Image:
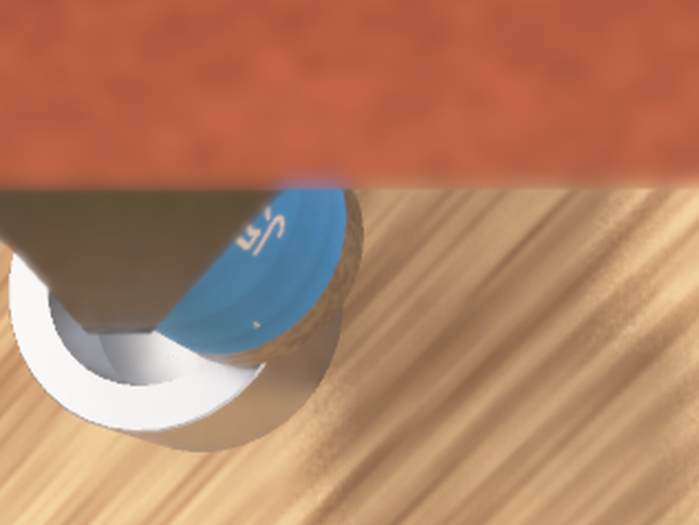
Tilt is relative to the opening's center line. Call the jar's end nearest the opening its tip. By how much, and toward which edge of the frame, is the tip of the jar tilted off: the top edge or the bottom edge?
6° toward the bottom edge

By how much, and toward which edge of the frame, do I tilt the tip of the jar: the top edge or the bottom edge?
6° toward the top edge

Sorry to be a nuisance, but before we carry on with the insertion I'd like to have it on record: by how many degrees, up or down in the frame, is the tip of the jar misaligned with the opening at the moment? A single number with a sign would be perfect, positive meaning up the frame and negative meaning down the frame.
-6°

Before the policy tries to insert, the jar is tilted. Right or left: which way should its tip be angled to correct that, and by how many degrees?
Left, 9 degrees

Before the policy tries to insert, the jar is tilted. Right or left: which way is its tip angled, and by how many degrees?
Right, 9 degrees

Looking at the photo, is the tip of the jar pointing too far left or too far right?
It's pointing too far right.

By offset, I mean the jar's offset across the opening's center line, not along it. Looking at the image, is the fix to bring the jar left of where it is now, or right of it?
The fix is to bring it left.

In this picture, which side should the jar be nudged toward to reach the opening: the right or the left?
It should be nudged toward the left.

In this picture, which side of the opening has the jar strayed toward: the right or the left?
It has strayed toward the right.
